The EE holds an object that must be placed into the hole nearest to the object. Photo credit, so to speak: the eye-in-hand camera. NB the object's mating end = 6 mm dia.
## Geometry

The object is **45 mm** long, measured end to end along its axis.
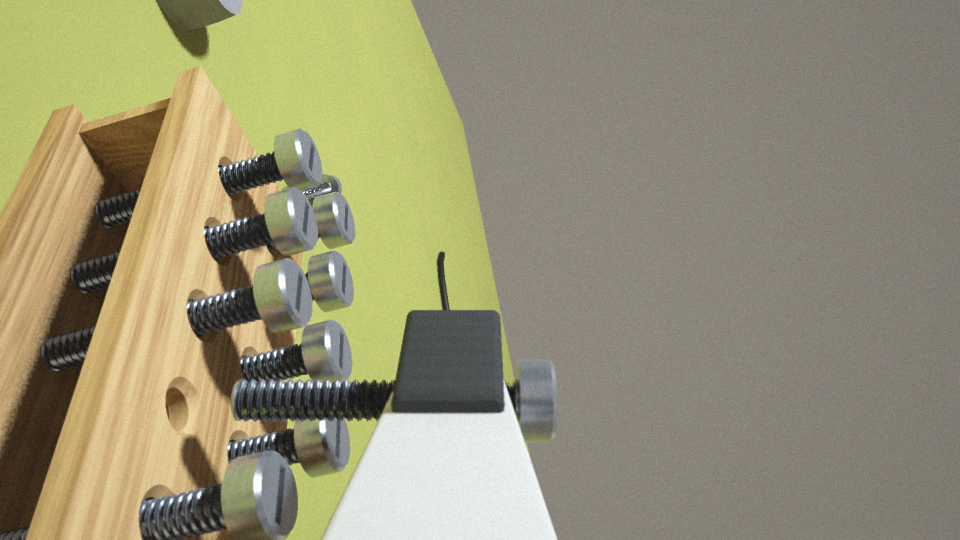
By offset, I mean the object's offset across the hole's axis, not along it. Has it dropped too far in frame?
Yes
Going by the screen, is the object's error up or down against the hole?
The error is down on the screen.
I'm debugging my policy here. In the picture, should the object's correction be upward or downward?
Upward
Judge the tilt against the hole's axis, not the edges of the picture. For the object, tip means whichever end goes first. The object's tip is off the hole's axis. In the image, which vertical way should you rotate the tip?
Down
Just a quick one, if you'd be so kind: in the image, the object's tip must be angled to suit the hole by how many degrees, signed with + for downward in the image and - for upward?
+13°
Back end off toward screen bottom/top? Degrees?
Toward screen bottom, 13°
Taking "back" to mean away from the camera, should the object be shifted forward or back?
back
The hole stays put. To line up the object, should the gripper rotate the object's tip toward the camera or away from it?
Rotate the tip 8° away from the camera.
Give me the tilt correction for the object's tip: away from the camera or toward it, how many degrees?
Away from the camera, 8°
